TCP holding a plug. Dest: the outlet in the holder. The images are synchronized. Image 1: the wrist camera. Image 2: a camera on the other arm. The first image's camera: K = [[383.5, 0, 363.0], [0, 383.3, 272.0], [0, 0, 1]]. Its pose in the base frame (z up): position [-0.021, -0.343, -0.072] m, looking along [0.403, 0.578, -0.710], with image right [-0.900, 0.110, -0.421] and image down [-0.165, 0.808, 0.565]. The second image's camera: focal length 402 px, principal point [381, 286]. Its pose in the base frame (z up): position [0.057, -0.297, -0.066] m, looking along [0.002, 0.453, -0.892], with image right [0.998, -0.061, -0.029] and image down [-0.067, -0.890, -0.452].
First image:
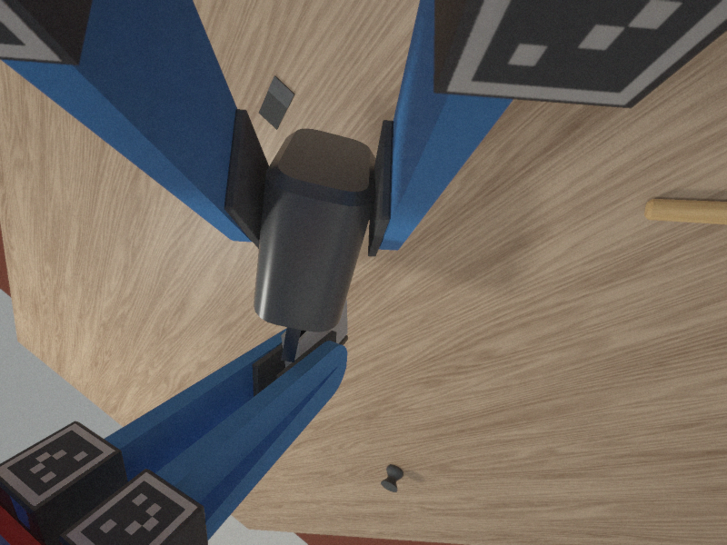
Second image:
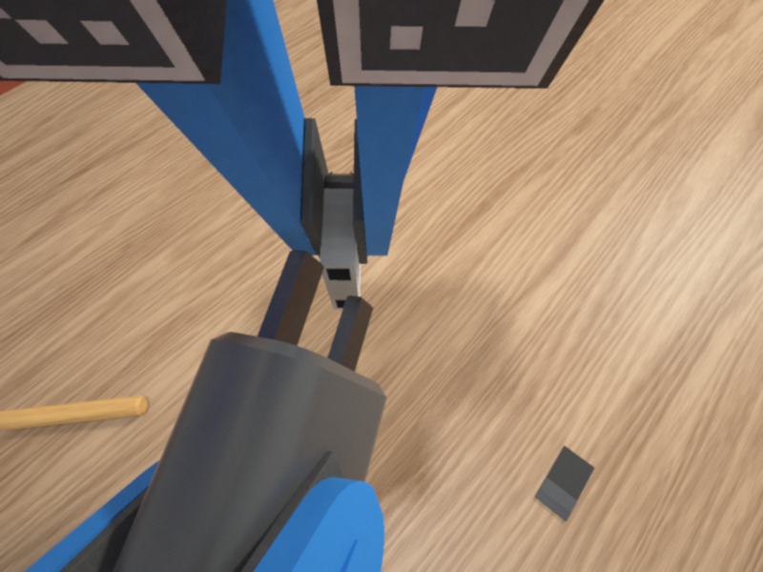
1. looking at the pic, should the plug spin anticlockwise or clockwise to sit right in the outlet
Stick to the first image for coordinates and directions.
clockwise
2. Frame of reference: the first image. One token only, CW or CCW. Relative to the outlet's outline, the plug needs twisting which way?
CW
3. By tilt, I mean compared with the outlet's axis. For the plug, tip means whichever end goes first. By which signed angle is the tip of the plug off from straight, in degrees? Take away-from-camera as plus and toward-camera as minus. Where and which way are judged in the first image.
+9.3°
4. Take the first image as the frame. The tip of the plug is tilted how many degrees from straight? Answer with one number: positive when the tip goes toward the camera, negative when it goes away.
-9.3°
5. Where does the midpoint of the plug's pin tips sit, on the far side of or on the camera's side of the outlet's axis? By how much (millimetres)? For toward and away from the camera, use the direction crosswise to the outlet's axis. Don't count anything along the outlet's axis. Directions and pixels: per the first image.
camera's side, 9.9 mm
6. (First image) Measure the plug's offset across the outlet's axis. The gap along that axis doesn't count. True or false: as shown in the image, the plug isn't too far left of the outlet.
False
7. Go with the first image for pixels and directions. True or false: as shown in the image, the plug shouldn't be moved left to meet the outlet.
True
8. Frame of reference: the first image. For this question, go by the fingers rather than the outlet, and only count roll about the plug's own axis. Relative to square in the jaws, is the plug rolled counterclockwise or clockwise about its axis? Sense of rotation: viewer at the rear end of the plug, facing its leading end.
clockwise
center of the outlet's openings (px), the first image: [316, 313]
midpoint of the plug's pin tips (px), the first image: [295, 329]
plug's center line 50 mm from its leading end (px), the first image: [321, 195]
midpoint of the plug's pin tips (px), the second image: [337, 280]
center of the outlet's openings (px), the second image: [342, 290]
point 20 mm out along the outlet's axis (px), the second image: [339, 373]
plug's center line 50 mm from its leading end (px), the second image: [251, 539]
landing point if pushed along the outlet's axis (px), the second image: [337, 272]
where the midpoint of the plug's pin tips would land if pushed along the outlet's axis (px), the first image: [295, 333]
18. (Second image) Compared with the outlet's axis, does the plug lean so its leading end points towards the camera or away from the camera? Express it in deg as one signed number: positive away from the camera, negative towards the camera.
-1.9
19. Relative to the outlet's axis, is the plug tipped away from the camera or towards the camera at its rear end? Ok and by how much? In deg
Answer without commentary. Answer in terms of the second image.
away, 1.9°
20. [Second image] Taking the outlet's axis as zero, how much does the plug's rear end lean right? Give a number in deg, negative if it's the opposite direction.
-15.3
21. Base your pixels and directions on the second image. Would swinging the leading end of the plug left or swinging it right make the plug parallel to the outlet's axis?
left
